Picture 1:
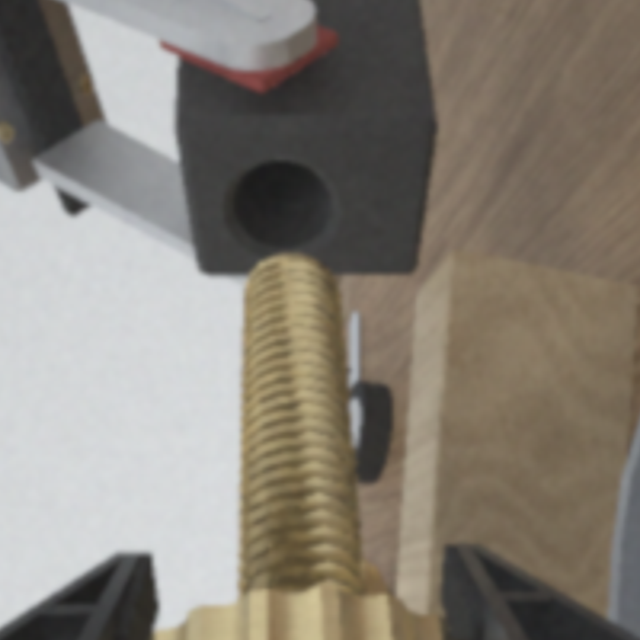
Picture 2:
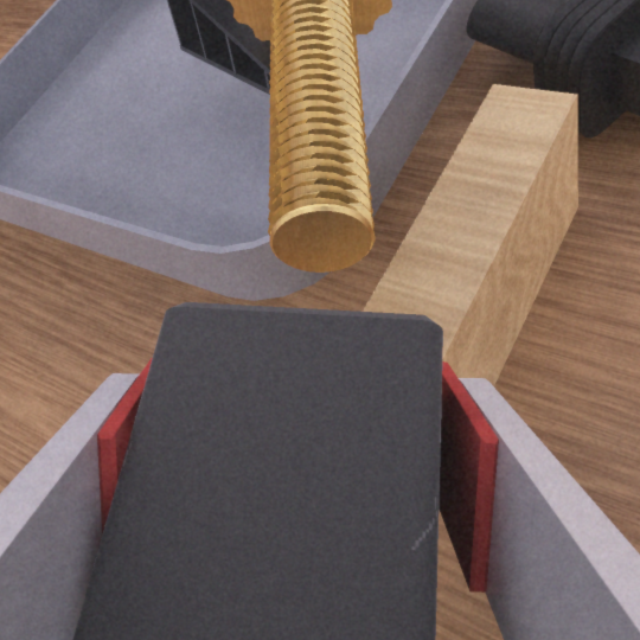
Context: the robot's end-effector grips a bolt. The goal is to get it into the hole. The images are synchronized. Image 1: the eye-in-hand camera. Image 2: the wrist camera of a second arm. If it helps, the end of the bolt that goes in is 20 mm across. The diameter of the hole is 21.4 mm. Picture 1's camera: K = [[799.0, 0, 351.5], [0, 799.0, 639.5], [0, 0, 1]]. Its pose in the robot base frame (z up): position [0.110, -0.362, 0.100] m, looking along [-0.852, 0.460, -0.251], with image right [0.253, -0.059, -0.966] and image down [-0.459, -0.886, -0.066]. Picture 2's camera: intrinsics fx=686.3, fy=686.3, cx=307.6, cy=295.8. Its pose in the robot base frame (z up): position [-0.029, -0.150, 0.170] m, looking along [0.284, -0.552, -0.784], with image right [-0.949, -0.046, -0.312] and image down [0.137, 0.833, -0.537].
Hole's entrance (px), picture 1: [282, 213]
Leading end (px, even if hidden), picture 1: [292, 297]
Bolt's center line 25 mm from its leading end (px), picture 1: [294, 383]
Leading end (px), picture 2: [321, 243]
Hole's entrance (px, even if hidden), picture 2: [317, 369]
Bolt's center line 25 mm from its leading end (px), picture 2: [317, 146]
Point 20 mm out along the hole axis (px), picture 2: [330, 268]
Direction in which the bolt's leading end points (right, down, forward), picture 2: [0.02, 0.83, -0.56]
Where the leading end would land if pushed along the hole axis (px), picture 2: [302, 372]
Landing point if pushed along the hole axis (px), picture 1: [289, 202]

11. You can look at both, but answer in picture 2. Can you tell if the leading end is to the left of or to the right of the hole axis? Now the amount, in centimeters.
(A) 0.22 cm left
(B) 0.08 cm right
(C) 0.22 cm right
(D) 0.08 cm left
A

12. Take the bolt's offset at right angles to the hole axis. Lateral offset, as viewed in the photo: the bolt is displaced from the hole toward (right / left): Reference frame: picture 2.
Left

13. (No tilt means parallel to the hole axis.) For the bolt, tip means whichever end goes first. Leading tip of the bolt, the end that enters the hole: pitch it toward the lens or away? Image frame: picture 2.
Away

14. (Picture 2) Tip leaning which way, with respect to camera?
Toward the camera.

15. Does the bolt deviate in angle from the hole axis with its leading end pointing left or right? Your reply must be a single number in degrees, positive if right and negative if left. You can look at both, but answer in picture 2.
8

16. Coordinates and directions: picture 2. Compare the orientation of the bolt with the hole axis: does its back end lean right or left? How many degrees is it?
8° left

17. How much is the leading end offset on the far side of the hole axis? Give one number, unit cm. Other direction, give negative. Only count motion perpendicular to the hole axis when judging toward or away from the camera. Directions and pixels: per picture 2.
0.19
